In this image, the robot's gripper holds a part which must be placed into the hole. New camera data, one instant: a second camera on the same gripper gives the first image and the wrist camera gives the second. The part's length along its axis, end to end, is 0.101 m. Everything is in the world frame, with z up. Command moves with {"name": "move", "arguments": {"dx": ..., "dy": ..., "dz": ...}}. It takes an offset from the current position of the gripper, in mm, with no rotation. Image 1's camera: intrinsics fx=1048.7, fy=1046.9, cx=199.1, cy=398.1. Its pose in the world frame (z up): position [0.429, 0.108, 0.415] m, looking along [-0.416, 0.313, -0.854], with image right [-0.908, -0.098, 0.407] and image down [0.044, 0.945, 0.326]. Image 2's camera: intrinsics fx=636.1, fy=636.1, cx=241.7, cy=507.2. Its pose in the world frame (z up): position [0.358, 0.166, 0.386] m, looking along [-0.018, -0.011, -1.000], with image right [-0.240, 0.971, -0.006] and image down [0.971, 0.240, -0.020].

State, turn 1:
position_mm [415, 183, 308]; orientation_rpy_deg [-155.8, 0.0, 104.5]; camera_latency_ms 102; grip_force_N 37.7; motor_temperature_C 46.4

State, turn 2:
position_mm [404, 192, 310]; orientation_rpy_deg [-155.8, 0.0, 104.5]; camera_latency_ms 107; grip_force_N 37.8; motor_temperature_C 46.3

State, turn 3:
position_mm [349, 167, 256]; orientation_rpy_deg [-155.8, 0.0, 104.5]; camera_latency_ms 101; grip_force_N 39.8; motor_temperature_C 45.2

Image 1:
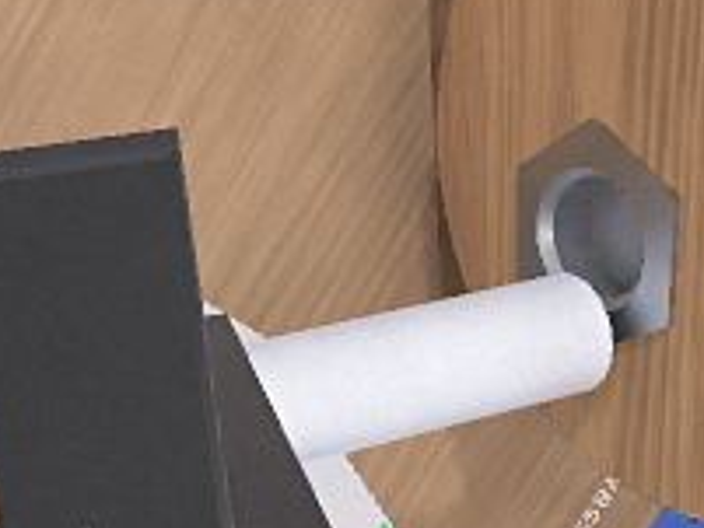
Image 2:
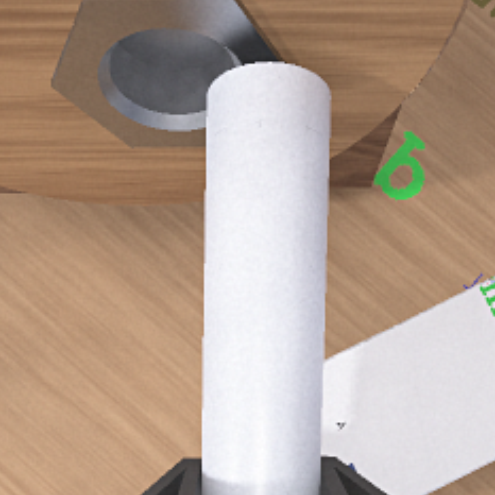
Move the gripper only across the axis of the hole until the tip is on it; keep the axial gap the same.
{"name": "move", "arguments": {"dx": 4, "dy": -17, "dz": 1}}
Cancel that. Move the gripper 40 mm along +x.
{"name": "move", "arguments": {"dx": 40, "dy": 0, "dz": 0}}
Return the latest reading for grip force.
39.8 N
